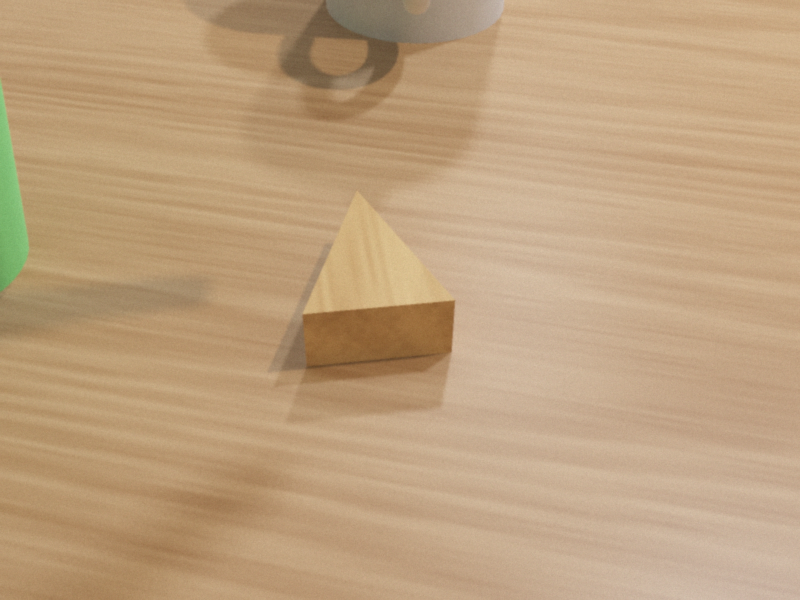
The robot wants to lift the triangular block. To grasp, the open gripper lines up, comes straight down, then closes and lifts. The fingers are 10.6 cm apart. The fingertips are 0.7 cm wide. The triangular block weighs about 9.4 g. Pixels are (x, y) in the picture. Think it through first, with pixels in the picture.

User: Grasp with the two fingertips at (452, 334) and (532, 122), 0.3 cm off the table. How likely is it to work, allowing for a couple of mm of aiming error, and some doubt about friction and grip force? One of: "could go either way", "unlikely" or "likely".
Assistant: Way in: a finger hits the triangular block at (446, 289).
Answer: unlikely
